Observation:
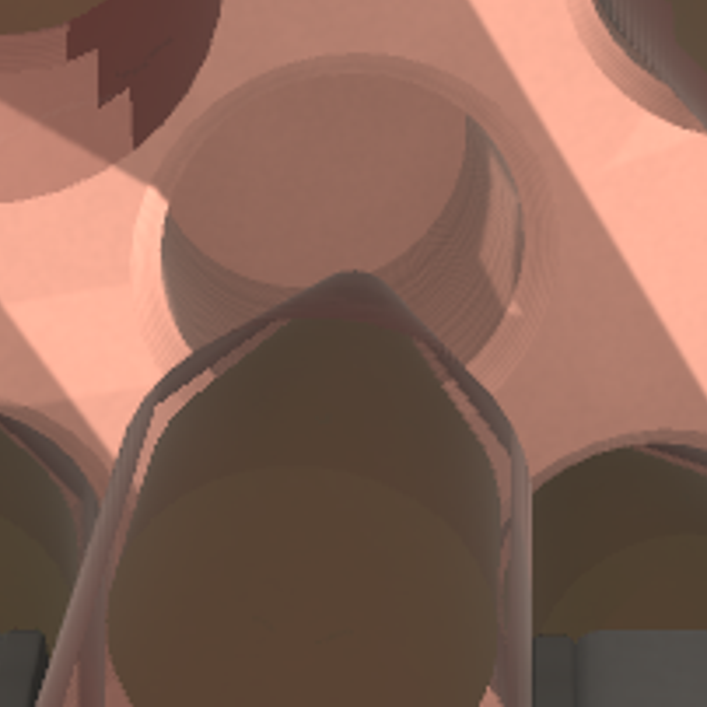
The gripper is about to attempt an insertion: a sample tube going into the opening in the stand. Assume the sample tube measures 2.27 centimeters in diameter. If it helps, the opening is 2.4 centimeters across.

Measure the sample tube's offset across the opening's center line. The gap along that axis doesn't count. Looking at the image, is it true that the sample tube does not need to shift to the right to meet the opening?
No
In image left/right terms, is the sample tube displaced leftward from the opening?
Yes
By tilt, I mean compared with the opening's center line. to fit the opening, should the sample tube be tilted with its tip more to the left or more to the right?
left
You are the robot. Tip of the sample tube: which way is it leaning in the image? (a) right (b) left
a
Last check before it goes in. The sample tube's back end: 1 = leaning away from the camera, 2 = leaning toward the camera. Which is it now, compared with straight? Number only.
1
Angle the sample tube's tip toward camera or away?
away
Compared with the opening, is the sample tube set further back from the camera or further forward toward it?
Further back
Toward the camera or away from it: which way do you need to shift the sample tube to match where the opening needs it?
Toward
